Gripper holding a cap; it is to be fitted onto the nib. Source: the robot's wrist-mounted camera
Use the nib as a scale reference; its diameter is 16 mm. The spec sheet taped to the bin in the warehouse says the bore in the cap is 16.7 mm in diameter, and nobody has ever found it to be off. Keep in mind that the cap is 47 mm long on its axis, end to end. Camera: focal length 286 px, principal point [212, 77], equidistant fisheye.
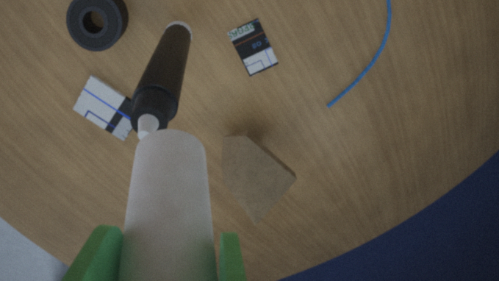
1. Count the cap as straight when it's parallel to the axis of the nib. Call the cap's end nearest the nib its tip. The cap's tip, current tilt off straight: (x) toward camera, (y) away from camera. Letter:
x
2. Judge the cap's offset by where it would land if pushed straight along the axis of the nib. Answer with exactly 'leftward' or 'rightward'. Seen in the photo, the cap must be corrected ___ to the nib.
leftward
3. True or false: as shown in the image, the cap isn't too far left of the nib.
True
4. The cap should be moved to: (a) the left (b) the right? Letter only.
a
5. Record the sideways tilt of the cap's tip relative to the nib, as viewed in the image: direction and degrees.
Left, 5°
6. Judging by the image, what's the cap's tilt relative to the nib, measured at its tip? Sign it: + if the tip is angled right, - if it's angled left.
-5°
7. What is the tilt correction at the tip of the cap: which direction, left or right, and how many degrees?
Right, 5°
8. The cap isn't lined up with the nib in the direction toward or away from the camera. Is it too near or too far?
Too near
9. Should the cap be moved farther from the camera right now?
Yes
